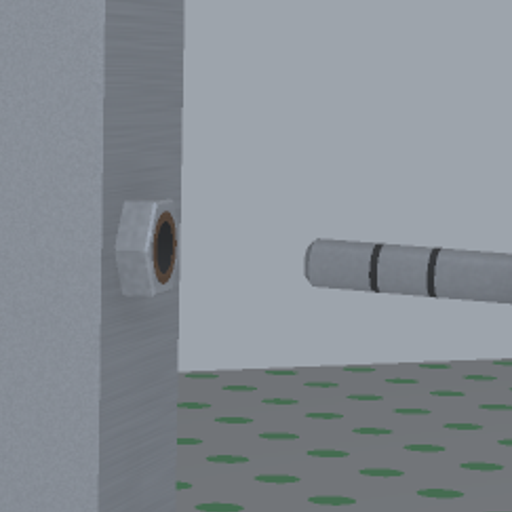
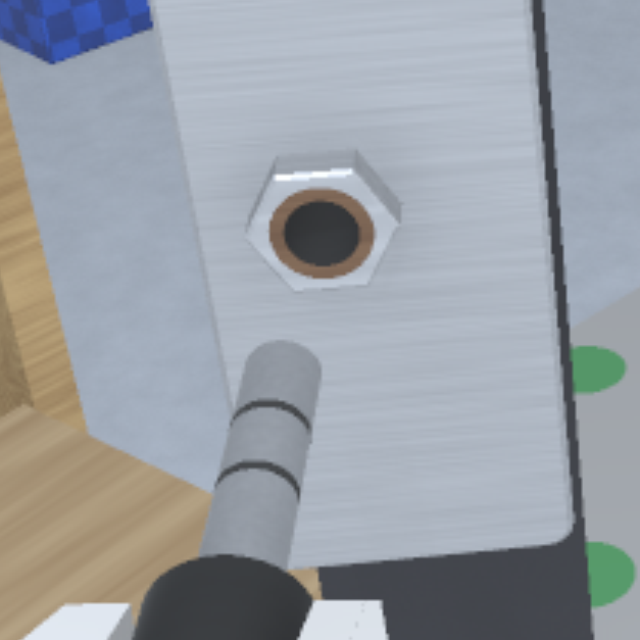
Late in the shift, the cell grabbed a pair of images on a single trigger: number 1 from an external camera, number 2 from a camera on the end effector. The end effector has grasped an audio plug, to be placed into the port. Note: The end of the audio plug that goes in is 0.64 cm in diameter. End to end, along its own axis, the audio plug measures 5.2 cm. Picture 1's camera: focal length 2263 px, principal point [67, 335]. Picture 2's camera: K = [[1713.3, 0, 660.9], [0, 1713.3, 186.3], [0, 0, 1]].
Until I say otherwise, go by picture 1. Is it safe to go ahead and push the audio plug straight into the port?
Not yet. Tilt the audio plug's back end 2° up in the image, pivoting on its tip. Move the audio plug 1.1 mm up in the image and 1.6 mm away from the camera. Then guide it straight in.
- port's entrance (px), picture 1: [164, 247]
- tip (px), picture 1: [309, 262]
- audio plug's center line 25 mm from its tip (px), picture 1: [498, 277]
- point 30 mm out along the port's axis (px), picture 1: [383, 256]
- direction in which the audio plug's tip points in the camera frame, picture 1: [-0.92, -0.09, 0.38]
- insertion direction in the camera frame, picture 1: [-0.93, -0.05, 0.35]
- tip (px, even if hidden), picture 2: [284, 364]
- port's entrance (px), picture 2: [321, 233]
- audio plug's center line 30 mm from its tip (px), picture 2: [230, 621]
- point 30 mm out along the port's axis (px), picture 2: [293, 420]
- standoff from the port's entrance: 20.5 mm
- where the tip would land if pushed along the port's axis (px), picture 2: [305, 244]
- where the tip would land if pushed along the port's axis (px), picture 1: [160, 255]
